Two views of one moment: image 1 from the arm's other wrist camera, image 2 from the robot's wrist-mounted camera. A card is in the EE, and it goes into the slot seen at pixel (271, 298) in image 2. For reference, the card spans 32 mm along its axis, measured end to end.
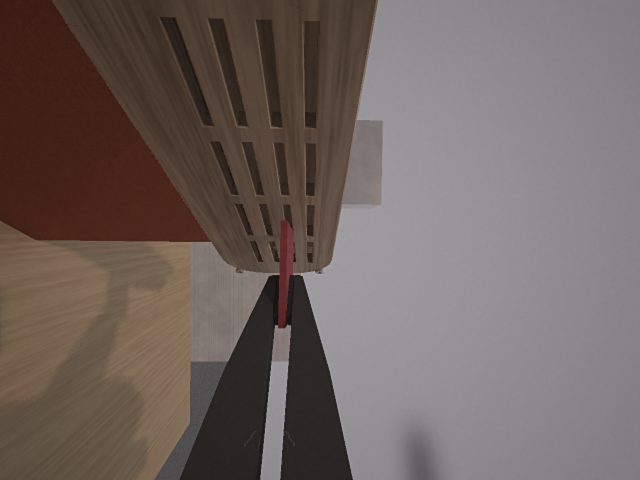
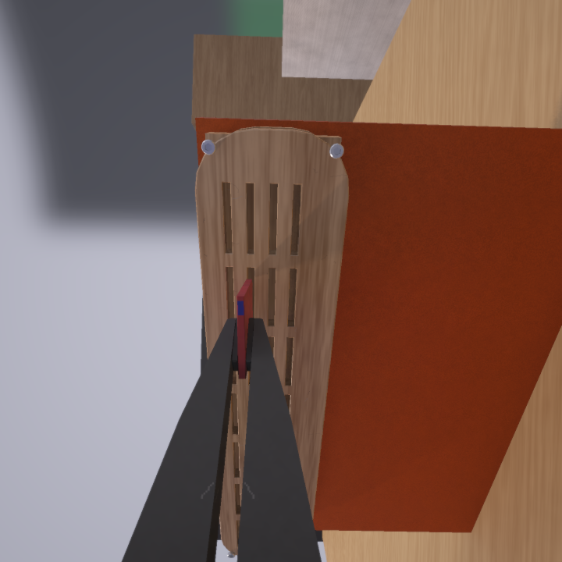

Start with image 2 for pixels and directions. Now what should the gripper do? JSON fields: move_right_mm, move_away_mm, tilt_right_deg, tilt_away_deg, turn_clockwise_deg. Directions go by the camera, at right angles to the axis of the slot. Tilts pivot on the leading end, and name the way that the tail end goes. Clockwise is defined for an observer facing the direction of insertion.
{"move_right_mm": 7.5, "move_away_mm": -4.3, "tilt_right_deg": 1, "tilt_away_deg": 17, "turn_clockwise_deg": 2}
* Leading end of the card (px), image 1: (287,226)
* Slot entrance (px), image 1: (266,221)
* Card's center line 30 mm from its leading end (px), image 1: (285,317)
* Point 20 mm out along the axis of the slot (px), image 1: (262,276)
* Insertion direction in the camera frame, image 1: [0.00, -0.91, 0.41]
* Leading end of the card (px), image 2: (249,311)
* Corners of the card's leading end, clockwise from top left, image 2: (246,279), (252,279), (253,343), (247,343)
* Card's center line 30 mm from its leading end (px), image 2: (241,336)
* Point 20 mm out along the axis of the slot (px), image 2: (270,328)
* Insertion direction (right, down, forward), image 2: [0.00, -0.43, 0.90]
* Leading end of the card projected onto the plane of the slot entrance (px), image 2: (250,306)
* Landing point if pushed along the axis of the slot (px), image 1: (288,217)
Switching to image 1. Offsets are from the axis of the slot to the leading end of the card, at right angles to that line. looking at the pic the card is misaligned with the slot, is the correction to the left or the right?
to the left
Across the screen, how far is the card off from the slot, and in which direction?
7.4 mm to the right
